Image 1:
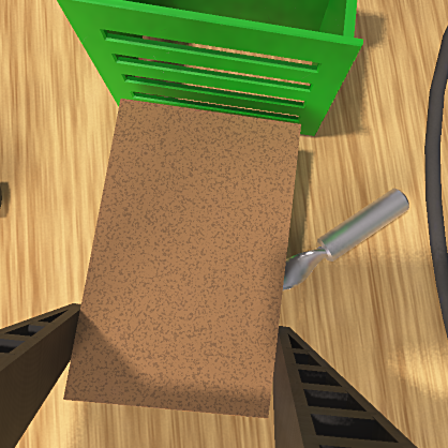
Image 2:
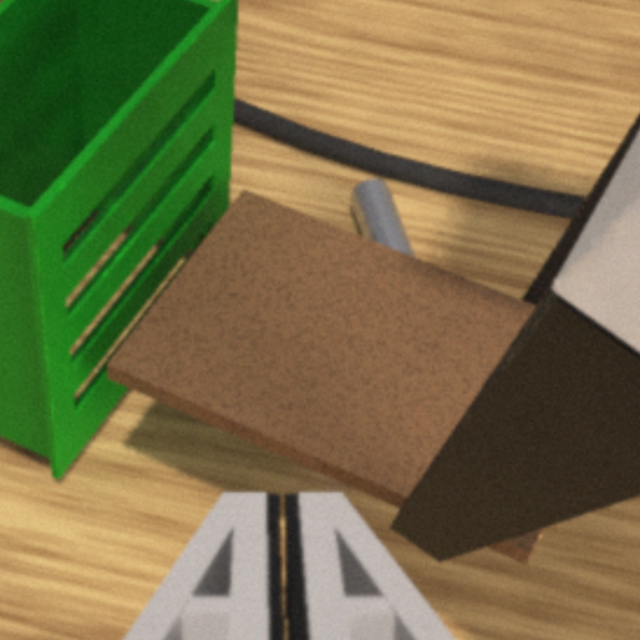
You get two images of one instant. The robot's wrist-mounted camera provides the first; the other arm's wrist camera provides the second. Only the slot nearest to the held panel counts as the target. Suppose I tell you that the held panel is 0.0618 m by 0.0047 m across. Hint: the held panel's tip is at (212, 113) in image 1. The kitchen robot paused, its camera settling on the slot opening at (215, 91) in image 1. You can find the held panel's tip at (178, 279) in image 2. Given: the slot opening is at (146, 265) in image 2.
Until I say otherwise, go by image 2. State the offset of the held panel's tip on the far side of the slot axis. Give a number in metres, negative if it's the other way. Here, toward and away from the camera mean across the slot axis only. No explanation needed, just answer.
0.000

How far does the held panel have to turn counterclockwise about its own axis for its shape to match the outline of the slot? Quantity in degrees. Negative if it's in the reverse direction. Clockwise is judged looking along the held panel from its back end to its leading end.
0

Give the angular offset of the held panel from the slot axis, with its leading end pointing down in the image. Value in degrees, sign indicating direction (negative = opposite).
0
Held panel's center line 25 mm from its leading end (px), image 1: (202, 183)
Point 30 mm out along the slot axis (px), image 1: (203, 174)
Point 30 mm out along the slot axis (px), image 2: (264, 315)
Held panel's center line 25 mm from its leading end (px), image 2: (277, 321)
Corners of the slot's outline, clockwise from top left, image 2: (213, 174), (213, 191), (73, 366), (71, 349)
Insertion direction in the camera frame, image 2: [-0.88, -0.40, 0.24]
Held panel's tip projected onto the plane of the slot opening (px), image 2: (146, 265)
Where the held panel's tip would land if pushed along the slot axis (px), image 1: (215, 91)
